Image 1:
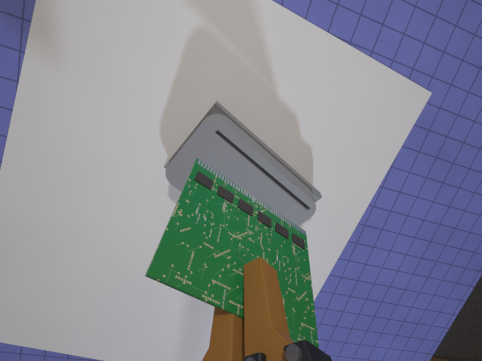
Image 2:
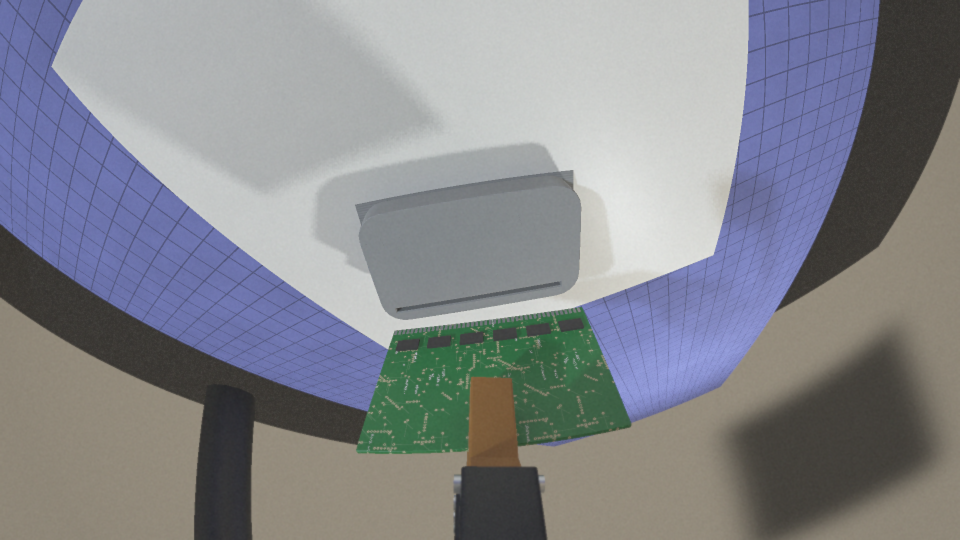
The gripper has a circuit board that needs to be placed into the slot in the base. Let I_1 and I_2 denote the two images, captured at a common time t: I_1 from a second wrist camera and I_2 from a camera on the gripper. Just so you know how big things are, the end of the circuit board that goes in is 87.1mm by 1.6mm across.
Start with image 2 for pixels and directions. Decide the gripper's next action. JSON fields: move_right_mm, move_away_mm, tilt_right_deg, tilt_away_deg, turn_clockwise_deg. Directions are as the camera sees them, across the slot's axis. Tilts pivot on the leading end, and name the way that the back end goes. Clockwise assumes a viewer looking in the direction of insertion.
{"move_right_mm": -1.8, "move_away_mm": 6.6, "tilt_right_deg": 5, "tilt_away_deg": 9, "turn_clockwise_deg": 1}

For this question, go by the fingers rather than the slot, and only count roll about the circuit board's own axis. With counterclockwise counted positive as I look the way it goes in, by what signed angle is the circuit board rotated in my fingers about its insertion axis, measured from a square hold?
12.4°

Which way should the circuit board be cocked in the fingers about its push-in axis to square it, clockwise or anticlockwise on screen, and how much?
clockwise, 12.4°
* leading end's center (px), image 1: (256, 198)
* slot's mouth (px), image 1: (265, 173)
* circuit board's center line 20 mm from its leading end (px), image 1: (253, 224)
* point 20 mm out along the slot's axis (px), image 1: (265, 188)
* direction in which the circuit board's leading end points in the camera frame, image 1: [0.11, -0.64, 0.76]
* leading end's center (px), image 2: (487, 321)
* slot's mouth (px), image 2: (479, 297)
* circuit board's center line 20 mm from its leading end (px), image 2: (487, 349)
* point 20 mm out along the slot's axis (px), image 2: (483, 323)
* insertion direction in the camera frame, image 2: [-0.11, -0.55, 0.83]
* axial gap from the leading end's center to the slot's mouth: 26 mm
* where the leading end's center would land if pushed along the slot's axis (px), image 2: (480, 287)
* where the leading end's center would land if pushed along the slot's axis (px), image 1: (257, 177)

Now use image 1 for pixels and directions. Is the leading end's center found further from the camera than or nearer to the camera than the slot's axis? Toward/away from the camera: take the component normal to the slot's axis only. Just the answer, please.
further

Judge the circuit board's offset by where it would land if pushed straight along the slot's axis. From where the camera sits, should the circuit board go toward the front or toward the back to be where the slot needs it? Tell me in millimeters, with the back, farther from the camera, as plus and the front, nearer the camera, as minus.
-4 mm
